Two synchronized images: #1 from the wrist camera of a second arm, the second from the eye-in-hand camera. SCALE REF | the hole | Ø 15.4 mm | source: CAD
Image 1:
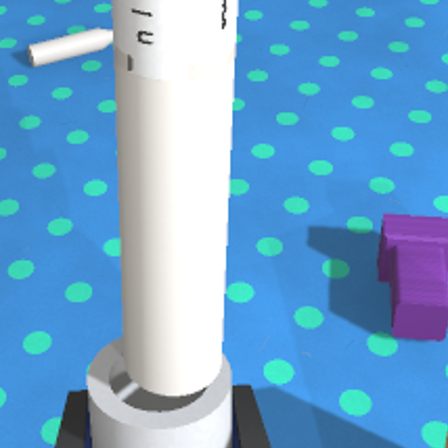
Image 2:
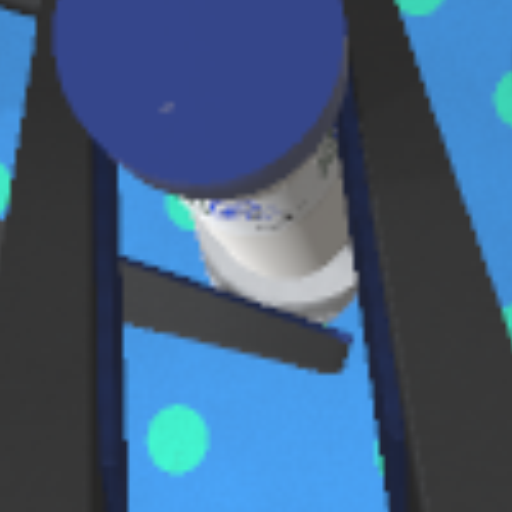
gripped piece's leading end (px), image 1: (172, 363)
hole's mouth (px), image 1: (159, 375)
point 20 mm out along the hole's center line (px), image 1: (155, 268)
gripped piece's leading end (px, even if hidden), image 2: (284, 203)
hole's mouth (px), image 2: (295, 187)
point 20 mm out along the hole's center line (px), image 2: (298, 165)
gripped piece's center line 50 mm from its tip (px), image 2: (254, 142)
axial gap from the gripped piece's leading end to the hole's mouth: 2.7 mm
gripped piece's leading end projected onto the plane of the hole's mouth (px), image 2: (283, 206)
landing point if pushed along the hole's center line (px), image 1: (172, 377)

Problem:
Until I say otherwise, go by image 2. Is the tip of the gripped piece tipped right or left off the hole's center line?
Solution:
right

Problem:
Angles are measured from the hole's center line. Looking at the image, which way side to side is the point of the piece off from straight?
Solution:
Right

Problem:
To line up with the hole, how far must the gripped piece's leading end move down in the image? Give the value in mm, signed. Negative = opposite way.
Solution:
-1.8

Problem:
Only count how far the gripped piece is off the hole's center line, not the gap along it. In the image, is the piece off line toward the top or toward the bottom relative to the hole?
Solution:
Toward the bottom

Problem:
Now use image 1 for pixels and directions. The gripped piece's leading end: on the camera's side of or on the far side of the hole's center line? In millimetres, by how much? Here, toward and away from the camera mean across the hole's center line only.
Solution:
camera's side, 0.6 mm

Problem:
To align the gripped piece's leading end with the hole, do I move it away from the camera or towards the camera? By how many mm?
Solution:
away, 0.6 mm
